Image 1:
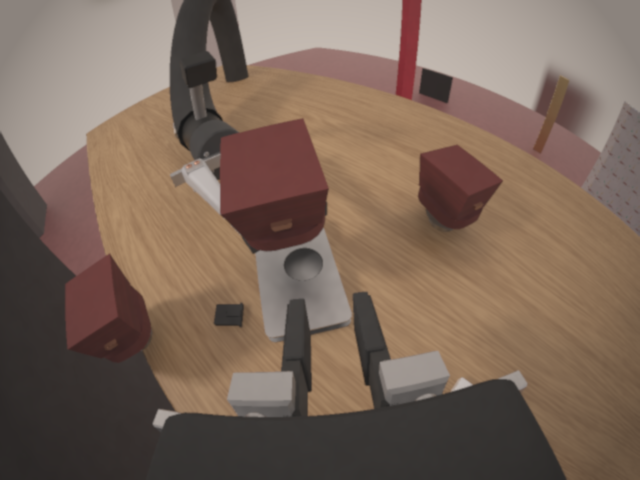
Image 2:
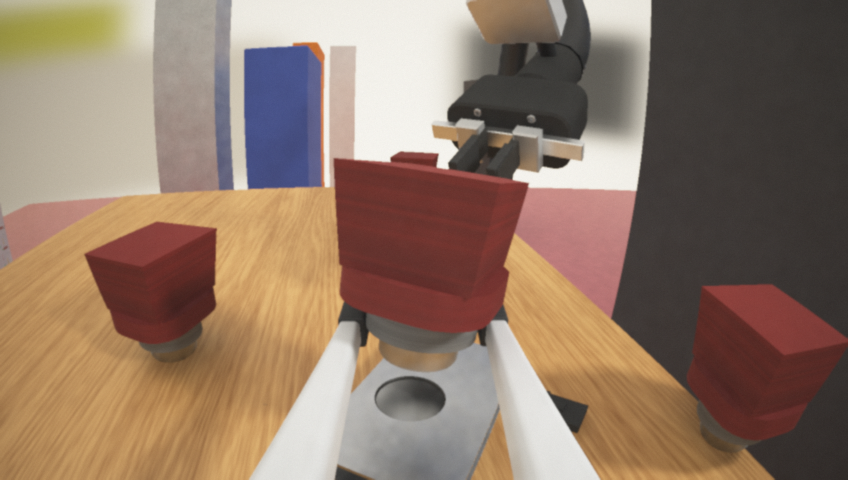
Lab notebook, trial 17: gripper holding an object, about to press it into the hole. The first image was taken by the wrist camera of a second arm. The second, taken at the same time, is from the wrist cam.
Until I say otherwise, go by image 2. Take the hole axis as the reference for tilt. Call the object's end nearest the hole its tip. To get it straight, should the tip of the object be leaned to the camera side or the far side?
Lean it 8° to the far side.
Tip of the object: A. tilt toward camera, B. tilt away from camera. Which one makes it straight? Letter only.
B
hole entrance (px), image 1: (303, 263)
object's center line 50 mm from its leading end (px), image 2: (437, 220)
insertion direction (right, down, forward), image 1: [0.04, 0.63, 0.77]
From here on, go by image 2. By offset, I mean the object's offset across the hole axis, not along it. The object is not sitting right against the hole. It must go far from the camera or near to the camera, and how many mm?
Far from the camera, by 12.3 mm.
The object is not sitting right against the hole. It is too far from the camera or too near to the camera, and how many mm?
Too near to the camera, by 12.3 mm.
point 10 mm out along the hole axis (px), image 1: (302, 255)
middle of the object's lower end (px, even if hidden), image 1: (286, 228)
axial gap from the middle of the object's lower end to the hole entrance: 32.2 mm
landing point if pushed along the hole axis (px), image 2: (415, 416)
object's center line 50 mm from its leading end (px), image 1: (272, 180)
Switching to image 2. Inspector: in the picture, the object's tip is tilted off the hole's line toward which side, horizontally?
Left
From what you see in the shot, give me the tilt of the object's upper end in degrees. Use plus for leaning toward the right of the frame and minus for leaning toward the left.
6°
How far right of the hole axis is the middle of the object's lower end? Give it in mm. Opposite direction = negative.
2.4
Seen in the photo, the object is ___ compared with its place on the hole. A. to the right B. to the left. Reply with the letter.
A
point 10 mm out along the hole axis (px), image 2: (410, 379)
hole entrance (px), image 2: (410, 397)
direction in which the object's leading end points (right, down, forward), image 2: [-0.14, 0.97, 0.20]
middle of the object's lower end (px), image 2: (417, 353)
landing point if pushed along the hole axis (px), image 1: (292, 254)
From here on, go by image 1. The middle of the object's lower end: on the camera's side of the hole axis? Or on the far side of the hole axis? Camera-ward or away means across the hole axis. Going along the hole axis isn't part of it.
far side
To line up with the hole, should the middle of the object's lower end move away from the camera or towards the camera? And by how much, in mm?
towards, 10.3 mm
